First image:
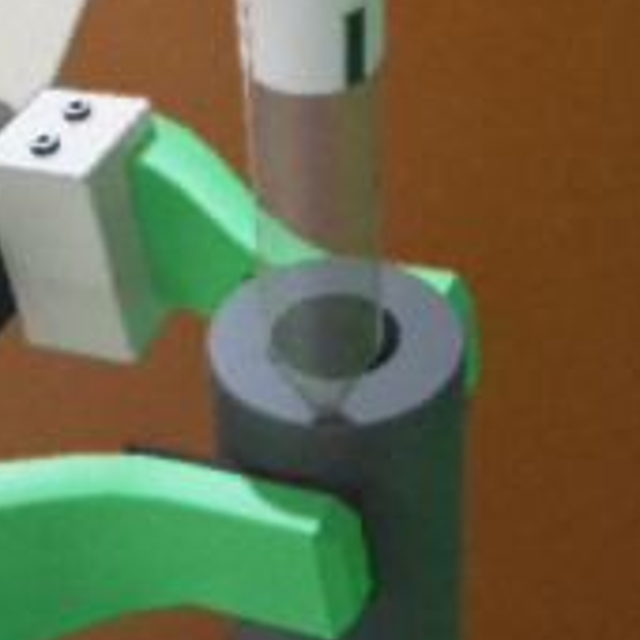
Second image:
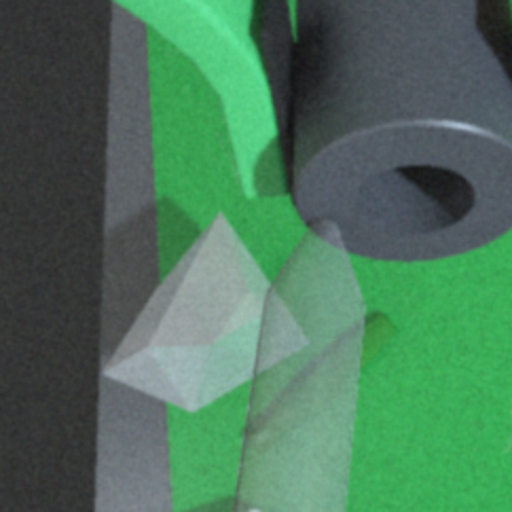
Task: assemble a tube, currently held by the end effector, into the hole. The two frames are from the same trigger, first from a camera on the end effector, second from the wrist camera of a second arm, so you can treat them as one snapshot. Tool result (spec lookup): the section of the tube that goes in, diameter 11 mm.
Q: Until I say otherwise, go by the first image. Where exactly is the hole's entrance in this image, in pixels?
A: [335, 335]
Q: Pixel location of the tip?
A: [324, 406]
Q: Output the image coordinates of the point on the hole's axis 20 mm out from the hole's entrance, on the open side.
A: [330, 175]
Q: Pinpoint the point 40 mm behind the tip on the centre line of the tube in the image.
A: [313, 88]
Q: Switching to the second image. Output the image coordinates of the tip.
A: [324, 224]
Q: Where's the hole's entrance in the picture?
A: [415, 201]
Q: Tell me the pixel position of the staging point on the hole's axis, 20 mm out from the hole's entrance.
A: [425, 365]
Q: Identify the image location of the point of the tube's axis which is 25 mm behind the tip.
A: [298, 436]
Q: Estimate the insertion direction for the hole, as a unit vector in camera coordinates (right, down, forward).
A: [-0.05, -0.89, 0.45]
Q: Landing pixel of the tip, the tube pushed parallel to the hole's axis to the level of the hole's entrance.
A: [324, 222]
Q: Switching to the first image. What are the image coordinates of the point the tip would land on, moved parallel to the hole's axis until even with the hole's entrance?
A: [324, 409]
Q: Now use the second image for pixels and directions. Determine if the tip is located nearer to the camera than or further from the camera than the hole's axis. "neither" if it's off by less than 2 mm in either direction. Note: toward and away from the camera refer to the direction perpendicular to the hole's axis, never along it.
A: further
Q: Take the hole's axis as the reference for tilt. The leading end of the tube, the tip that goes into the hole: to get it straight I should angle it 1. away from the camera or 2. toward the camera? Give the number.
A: 1
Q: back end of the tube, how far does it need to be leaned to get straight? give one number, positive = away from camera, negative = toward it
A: -3°
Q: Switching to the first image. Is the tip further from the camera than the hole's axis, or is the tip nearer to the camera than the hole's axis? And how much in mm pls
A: nearer, 10.8 mm
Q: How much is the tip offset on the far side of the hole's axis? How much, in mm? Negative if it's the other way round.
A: -10.8
